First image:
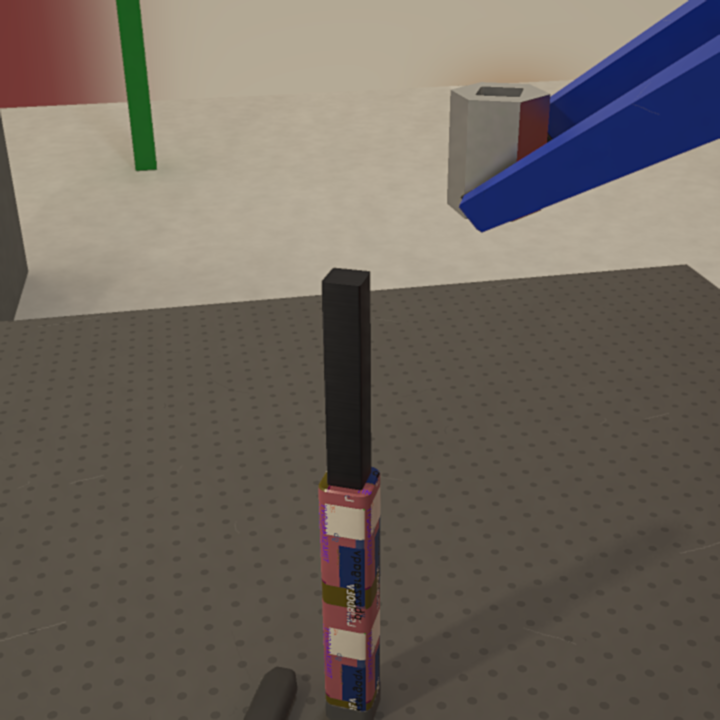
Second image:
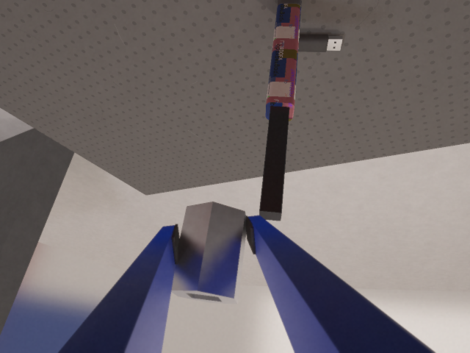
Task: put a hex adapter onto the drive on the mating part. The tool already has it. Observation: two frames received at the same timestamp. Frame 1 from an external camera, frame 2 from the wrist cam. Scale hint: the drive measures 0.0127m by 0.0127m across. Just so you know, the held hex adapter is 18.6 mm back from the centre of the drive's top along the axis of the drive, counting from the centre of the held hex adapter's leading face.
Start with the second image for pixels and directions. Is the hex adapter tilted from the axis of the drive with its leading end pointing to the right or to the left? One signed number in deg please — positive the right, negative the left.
0
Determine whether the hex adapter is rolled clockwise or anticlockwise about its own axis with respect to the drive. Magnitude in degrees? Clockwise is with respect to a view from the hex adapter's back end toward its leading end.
2° anticlockwise
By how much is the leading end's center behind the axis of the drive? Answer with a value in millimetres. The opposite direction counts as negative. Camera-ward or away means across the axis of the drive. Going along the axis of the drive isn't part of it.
-39.6
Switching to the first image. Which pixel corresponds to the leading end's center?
(493, 207)
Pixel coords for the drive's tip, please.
(346, 276)
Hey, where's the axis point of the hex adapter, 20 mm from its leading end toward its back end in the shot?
(497, 144)
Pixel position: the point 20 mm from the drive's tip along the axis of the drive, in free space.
(345, 215)
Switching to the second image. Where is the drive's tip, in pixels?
(270, 216)
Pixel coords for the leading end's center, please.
(218, 214)
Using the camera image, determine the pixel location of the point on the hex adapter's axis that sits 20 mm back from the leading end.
(210, 258)
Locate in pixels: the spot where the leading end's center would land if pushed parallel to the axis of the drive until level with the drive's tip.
(224, 178)
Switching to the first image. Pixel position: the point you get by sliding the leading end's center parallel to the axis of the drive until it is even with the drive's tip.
(490, 263)
